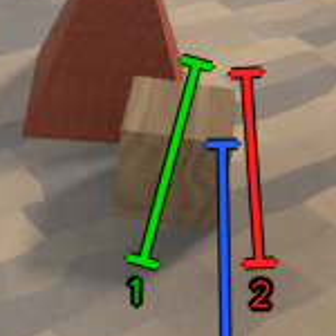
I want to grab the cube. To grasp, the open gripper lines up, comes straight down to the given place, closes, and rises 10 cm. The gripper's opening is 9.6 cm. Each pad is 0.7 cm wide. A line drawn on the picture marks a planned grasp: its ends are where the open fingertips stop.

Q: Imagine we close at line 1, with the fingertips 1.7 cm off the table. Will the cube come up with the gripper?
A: Yes
